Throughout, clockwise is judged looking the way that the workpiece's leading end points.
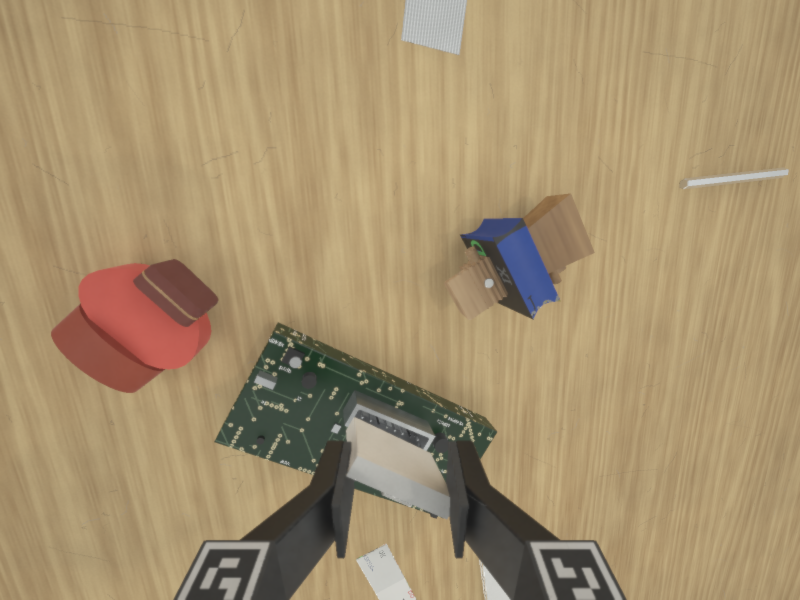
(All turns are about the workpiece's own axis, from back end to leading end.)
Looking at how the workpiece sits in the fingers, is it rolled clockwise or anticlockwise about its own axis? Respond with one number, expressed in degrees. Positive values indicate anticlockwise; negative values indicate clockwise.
-30.4
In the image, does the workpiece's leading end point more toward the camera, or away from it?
away
